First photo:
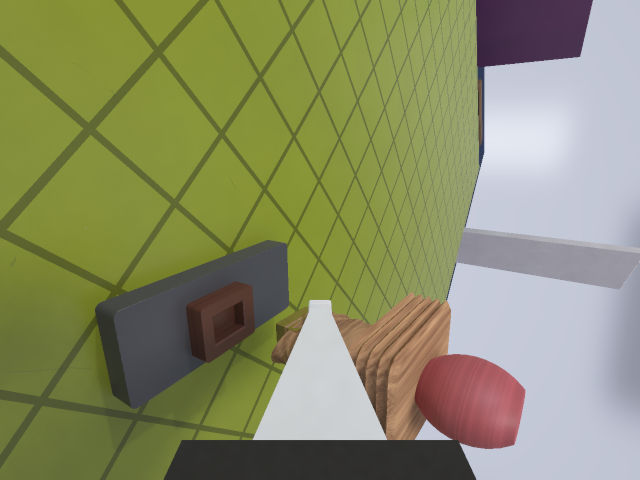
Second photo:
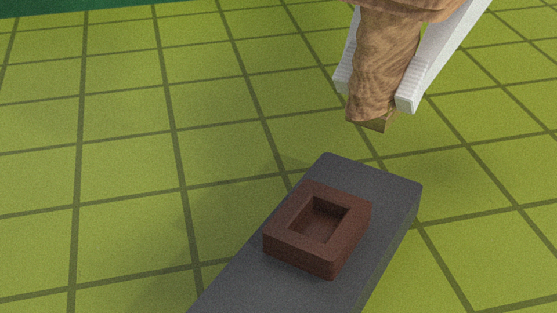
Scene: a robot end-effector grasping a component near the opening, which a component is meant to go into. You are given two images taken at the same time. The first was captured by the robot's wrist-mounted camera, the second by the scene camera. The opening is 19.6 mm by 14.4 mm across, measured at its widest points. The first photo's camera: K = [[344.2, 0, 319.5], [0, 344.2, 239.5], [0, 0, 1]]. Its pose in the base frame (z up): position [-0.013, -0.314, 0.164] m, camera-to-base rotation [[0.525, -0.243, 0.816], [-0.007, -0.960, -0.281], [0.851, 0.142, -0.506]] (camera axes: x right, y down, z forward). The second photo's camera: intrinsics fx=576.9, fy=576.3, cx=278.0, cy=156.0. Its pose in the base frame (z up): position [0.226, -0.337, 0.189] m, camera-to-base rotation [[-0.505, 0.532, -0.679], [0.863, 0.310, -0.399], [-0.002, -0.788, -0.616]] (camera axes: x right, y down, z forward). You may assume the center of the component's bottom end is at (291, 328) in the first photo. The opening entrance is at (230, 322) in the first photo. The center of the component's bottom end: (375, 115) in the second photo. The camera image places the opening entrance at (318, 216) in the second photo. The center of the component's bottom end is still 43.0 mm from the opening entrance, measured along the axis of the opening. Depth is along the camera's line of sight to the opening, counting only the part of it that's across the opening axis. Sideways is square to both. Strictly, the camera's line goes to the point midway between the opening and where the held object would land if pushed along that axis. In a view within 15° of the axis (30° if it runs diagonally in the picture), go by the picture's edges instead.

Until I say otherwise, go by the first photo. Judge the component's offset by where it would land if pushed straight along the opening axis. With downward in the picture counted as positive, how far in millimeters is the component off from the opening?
-5.9 mm
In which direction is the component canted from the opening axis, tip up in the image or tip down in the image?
up
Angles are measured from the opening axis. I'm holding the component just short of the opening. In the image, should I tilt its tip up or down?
Down
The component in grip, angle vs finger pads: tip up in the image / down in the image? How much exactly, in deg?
down, 1°
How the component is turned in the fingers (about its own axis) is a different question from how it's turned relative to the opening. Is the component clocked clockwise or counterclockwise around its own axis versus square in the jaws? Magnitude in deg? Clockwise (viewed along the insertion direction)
0°
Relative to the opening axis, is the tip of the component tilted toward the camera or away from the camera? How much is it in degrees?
away, 5°
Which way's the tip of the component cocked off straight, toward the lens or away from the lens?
Away
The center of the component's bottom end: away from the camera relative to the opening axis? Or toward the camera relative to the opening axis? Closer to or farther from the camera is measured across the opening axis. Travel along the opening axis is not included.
toward
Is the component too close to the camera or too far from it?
Too close
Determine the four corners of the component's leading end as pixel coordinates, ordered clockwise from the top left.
(275, 323), (304, 307), (305, 333), (277, 351)
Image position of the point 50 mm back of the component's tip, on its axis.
(411, 374)
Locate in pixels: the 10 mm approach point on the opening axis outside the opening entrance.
(245, 327)
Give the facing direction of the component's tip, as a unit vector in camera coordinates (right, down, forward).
[-0.80, -0.14, 0.58]
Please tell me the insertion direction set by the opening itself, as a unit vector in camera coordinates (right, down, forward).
[-0.85, -0.14, 0.51]
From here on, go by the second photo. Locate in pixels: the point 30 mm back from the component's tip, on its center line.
(392, 22)
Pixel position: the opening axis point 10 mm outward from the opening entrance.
(319, 195)
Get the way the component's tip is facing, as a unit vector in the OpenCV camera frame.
[-0.06, 0.82, 0.56]
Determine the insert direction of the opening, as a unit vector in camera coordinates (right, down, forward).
[0.00, 0.79, 0.62]
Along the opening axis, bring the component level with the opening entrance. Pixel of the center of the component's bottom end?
(363, 217)
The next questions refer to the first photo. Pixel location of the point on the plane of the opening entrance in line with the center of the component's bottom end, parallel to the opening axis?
(216, 303)
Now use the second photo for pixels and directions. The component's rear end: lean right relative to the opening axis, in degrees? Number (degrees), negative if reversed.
3
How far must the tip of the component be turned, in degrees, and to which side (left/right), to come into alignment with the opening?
3 degrees, right
